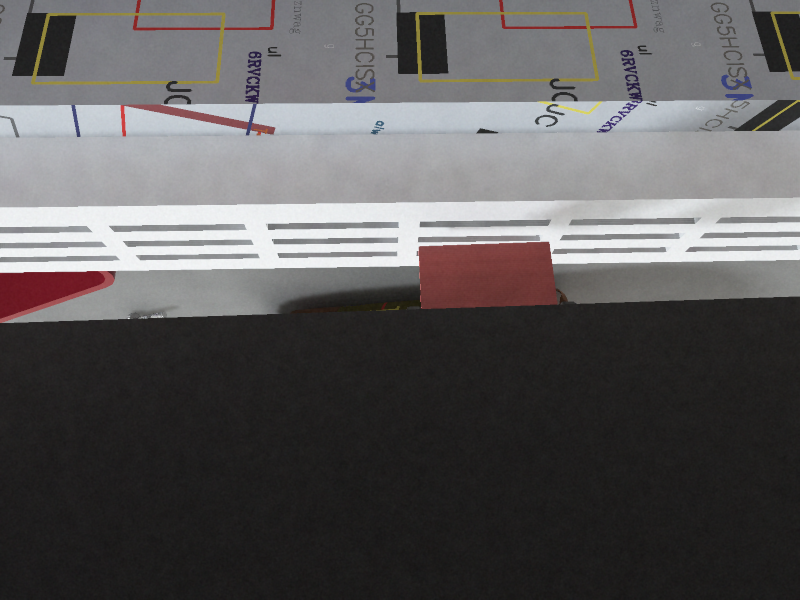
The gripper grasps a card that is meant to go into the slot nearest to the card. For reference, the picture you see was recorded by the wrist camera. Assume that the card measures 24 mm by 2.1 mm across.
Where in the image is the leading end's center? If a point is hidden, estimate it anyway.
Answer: (483, 245)

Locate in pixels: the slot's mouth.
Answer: (484, 223)

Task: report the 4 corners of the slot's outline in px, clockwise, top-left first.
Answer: (419, 221), (551, 219), (548, 225), (419, 227)

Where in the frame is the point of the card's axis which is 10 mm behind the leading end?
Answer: (487, 295)

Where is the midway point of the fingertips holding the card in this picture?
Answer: (489, 325)

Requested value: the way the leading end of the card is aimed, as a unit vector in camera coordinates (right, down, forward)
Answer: [-0.03, -0.93, 0.37]

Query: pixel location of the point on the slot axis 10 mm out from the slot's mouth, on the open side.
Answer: (489, 273)

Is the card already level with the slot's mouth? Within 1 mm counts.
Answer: no

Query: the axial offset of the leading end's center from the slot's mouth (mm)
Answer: 4.2 mm

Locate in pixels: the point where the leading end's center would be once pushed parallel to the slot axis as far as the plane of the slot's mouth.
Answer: (481, 225)

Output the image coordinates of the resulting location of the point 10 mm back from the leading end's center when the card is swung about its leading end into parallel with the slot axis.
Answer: (487, 296)

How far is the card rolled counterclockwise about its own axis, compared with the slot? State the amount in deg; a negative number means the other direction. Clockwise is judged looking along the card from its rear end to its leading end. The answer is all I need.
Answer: 3

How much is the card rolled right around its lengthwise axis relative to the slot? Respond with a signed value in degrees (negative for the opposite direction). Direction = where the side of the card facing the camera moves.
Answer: -3

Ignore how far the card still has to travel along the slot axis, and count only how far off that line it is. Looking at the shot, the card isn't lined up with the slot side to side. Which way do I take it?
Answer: Right

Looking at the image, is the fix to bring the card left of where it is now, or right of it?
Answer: The fix is to bring it right.

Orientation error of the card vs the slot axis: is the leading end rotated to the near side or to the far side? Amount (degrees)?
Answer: far side, 1°
